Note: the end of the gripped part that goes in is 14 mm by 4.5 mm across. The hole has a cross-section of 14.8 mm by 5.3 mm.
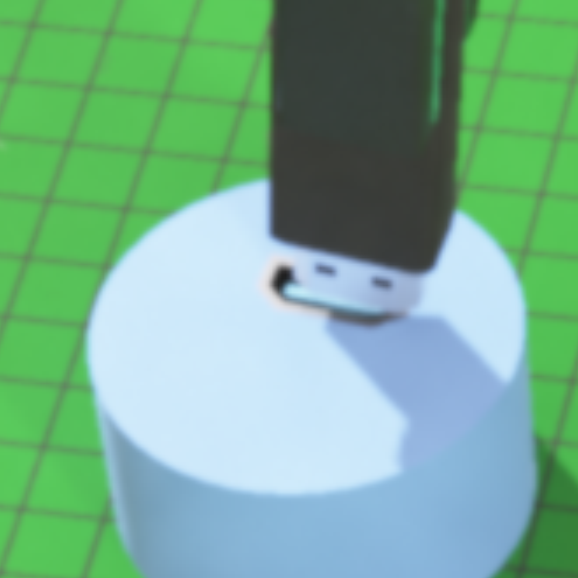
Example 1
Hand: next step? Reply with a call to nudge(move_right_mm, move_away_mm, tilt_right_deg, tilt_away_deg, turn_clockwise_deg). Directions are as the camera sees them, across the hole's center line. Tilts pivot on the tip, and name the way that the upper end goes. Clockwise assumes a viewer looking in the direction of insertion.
nudge(-2.5, 2.0, -6, 1, 3)

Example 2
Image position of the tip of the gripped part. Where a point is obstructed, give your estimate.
[358, 290]

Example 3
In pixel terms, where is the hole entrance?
[335, 293]

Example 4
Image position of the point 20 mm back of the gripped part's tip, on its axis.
[363, 152]

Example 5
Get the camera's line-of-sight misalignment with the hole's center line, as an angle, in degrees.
45°

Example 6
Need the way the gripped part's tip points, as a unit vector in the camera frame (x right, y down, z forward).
[-0.04, 0.57, 0.82]

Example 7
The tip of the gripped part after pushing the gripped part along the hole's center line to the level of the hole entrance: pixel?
[360, 304]
